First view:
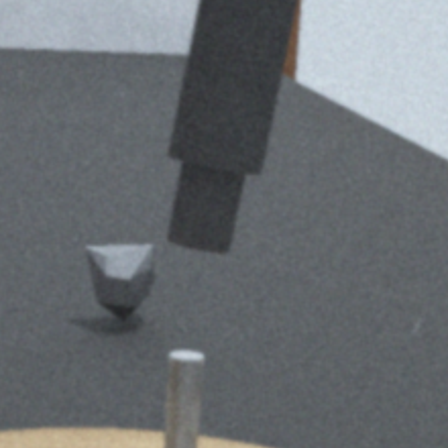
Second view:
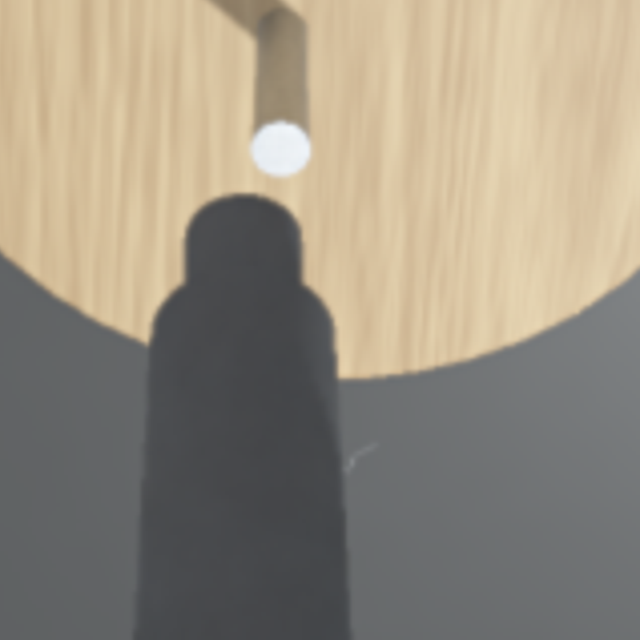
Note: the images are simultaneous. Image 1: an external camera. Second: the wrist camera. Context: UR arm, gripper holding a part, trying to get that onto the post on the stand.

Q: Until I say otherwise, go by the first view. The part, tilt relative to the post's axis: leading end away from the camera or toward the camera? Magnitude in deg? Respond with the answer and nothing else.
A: toward, 5°
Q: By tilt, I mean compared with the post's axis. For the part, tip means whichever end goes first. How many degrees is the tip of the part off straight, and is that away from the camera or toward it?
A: 5°, toward the camera
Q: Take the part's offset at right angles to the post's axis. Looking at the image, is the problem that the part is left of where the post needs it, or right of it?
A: It's right of it.
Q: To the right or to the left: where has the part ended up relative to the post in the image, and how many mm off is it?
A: To the right, 1 mm
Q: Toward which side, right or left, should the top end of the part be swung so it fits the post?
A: left
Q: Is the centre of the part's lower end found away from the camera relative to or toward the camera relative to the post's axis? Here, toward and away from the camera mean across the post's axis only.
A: toward
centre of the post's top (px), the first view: [186, 355]
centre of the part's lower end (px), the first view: [197, 246]
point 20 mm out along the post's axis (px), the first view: [194, 234]
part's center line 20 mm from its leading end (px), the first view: [223, 122]
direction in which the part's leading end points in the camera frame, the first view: [-0.19, 0.97, 0.13]
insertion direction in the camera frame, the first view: [-0.05, 0.98, 0.21]
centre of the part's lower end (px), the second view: [243, 238]
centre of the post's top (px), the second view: [280, 149]
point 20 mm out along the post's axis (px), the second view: [279, 253]
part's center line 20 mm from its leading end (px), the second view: [243, 395]
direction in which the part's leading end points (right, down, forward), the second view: [-0.01, -0.63, 0.77]
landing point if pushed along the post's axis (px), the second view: [247, 142]
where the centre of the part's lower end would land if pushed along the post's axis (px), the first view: [190, 360]
